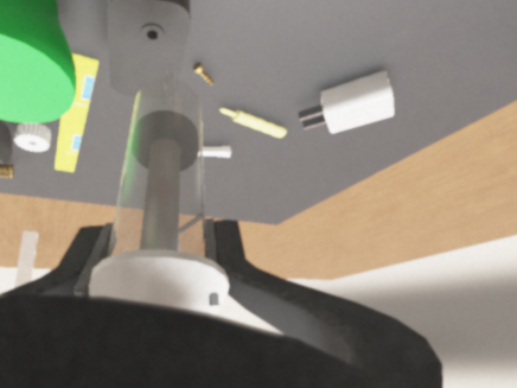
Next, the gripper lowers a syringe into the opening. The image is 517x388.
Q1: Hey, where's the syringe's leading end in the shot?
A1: (170, 75)
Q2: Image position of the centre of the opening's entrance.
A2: (152, 35)
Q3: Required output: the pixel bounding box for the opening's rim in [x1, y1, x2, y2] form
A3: [146, 30, 158, 39]
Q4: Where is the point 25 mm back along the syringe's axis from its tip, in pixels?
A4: (168, 112)
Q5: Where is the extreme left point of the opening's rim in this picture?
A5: (146, 34)
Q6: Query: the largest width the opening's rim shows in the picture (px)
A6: 12 px
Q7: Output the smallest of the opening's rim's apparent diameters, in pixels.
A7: 9 px
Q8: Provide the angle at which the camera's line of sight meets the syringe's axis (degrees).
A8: 29.4°
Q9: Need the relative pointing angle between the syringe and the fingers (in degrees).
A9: 22.7°
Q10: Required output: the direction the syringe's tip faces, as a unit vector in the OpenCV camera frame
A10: [-0.04, -0.75, 0.66]
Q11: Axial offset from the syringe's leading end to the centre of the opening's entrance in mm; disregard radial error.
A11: 22.7 mm
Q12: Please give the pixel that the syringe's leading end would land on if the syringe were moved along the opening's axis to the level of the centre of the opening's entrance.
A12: (170, 33)
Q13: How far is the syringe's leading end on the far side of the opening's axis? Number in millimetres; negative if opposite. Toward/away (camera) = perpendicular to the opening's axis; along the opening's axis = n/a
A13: -1.6
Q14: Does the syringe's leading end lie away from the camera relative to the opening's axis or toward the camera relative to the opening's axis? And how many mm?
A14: Toward, 1.6 mm
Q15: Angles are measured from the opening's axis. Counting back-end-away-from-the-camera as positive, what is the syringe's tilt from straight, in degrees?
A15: -18.5 degrees
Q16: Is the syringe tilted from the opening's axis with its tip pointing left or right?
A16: Right
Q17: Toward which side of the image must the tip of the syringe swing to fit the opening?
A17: Left
